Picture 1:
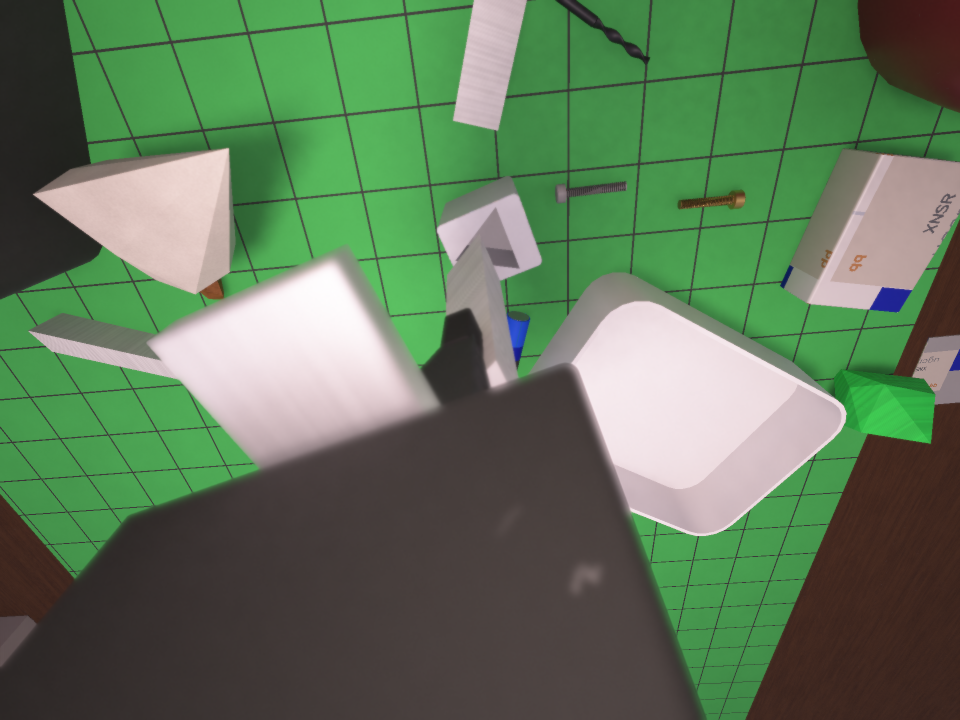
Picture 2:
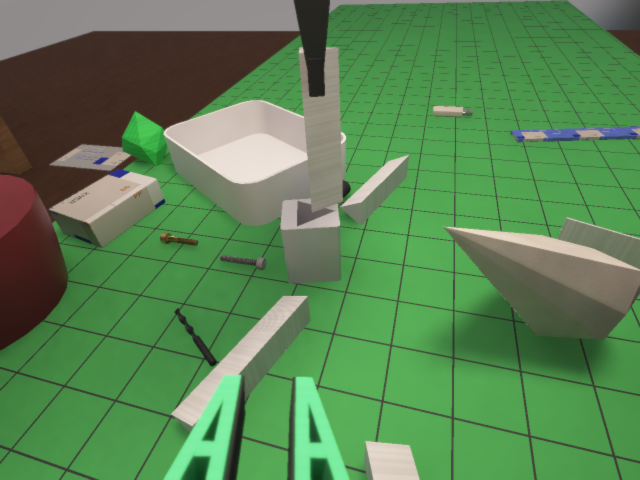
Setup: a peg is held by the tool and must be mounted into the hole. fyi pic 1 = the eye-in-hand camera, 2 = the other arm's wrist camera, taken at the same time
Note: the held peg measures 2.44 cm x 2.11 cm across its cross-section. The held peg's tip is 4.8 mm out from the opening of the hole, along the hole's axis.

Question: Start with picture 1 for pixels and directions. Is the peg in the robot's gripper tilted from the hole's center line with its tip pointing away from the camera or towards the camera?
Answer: towards
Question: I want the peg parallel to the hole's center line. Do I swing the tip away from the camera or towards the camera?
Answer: away
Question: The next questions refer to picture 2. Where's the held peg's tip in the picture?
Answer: [322, 203]
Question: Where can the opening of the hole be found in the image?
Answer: [309, 212]
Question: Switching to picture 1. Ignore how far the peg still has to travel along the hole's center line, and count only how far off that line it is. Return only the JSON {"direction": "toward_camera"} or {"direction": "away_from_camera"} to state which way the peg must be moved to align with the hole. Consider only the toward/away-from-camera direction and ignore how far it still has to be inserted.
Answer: {"direction": "toward_camera"}
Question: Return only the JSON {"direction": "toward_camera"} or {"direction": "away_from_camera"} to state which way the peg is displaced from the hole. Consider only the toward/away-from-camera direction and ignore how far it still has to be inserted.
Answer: {"direction": "away_from_camera"}
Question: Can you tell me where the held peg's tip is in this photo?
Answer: [475, 263]
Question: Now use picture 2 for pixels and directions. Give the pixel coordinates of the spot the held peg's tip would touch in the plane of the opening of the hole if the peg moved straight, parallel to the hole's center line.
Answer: [322, 208]
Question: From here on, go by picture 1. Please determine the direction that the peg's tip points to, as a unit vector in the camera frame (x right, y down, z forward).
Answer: [-0.05, -0.59, 0.81]
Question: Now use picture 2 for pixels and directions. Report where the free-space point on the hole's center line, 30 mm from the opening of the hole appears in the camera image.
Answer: [306, 173]
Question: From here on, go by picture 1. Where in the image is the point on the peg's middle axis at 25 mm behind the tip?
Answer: [477, 288]
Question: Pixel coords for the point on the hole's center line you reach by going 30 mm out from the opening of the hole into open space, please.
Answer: [491, 268]
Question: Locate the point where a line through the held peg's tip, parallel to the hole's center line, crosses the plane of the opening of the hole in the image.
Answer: [475, 259]
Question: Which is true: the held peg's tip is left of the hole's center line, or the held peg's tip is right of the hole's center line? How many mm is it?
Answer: 7 mm left
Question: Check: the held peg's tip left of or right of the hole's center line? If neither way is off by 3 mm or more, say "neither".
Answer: left
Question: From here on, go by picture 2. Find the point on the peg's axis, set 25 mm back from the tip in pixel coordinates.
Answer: [319, 168]
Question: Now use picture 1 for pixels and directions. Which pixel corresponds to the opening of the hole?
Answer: [490, 246]
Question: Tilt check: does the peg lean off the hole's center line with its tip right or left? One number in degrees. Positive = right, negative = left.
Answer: -3
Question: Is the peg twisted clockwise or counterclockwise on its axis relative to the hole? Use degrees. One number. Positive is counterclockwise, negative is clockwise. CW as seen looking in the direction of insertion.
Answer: 0
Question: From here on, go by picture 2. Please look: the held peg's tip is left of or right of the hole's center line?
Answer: right
